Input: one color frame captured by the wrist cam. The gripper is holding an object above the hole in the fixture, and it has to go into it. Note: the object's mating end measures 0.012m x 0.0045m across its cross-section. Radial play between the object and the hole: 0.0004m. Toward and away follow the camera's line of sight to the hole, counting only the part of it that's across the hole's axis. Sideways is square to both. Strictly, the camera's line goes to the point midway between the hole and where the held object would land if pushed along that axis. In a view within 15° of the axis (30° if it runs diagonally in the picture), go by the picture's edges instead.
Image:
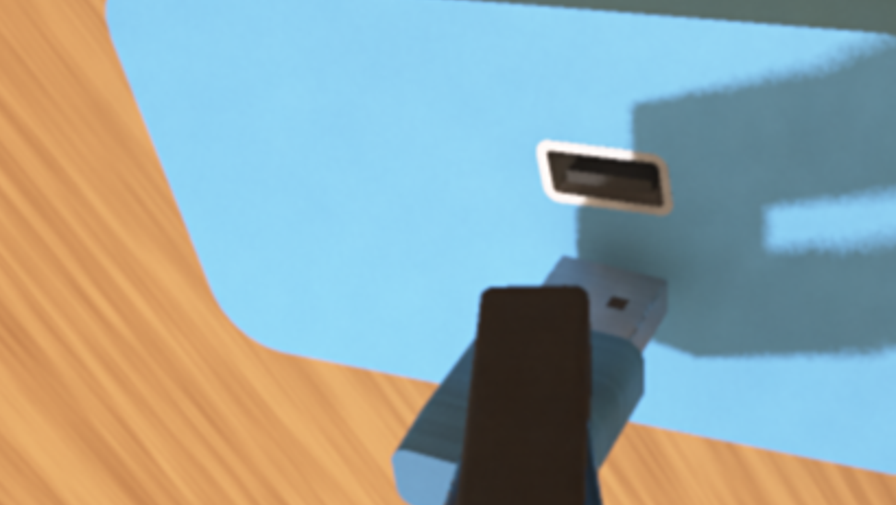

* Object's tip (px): (615, 282)
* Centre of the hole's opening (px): (604, 178)
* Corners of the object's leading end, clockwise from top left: (562, 253), (668, 278), (668, 312), (564, 286)
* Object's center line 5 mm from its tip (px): (596, 310)
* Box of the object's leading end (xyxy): [562, 253, 668, 312]
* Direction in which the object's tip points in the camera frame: [0.36, -0.63, 0.69]
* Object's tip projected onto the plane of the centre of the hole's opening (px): (624, 270)
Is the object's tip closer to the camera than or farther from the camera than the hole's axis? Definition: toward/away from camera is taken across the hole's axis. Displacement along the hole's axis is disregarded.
Farther
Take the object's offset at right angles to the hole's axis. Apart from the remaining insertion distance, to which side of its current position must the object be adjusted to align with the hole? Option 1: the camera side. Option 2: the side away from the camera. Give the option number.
1
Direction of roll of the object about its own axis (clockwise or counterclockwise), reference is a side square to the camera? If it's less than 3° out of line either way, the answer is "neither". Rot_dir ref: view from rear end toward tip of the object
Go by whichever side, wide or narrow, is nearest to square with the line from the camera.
Counterclockwise
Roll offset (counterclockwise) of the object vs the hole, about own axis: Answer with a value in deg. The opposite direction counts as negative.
-7
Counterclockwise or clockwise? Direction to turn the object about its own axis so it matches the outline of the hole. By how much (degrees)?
Counterclockwise, 7°
